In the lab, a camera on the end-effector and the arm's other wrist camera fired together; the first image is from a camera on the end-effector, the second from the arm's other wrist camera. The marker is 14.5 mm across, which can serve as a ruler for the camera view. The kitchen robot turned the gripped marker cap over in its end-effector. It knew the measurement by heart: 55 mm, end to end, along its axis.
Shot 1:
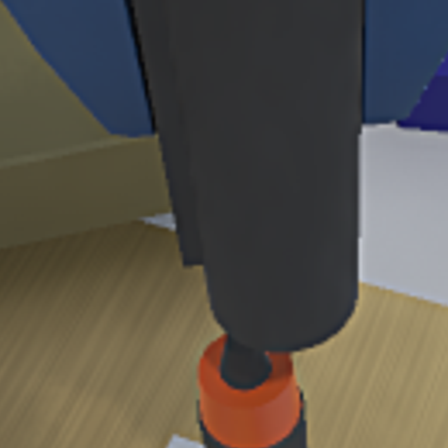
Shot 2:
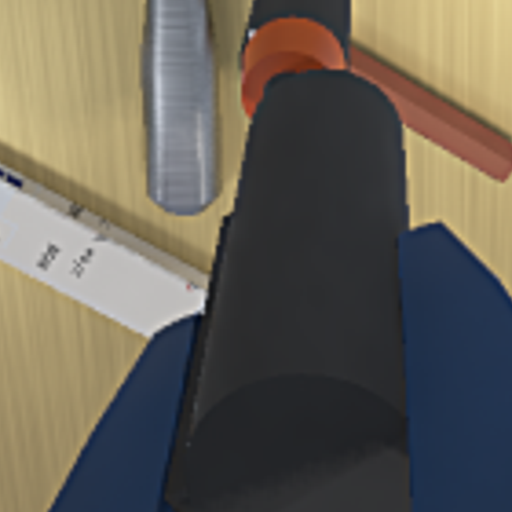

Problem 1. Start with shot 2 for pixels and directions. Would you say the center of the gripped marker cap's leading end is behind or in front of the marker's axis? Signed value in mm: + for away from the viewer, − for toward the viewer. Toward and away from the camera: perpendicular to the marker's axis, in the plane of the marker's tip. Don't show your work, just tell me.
-3.1

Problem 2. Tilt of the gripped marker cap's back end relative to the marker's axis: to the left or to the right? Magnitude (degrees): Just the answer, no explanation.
0°

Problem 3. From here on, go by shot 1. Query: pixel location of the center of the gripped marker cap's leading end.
(283, 292)

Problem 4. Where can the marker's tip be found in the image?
(241, 340)

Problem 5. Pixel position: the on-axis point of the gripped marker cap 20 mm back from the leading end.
(275, 184)

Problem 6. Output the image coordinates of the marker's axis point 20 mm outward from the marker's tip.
(228, 244)

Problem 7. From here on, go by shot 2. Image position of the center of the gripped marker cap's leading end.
(326, 138)

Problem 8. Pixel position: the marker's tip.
(286, 118)

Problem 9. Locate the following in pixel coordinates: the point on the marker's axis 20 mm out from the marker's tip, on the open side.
(274, 199)

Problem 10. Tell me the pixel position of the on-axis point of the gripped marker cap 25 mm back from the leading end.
(318, 255)

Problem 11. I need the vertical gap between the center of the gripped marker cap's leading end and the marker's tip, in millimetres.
10.1

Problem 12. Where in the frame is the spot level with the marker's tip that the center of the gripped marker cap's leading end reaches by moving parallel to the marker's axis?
(328, 101)

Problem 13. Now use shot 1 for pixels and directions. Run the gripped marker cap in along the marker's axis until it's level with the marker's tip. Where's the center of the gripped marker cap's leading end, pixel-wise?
(287, 338)
